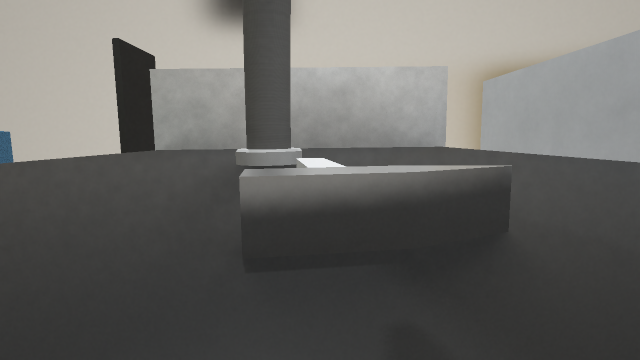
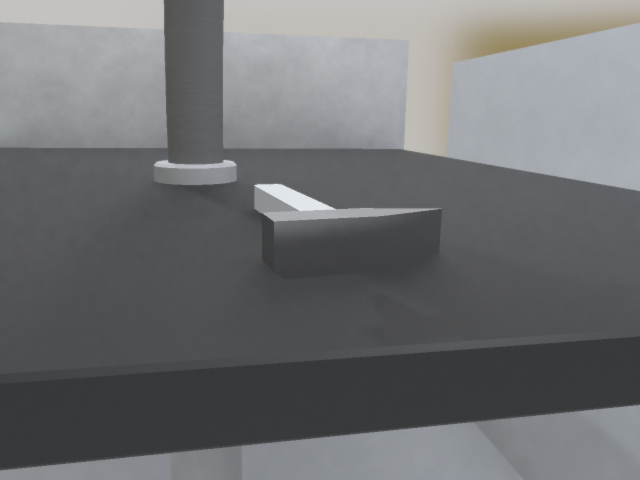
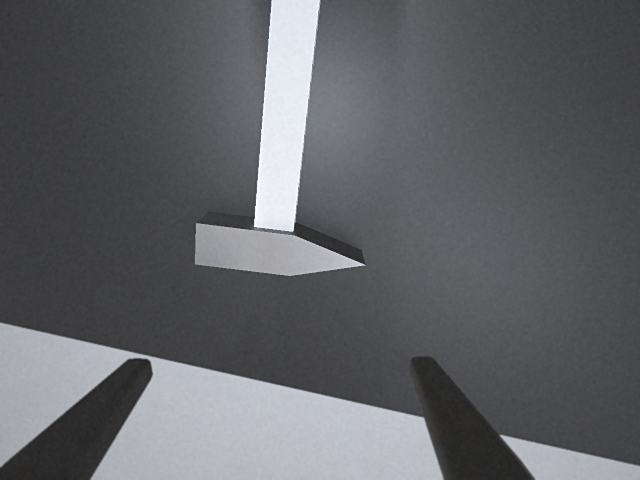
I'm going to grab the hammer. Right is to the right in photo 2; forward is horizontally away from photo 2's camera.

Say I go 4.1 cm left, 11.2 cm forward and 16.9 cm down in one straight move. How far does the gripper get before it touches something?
About 17.3 cm
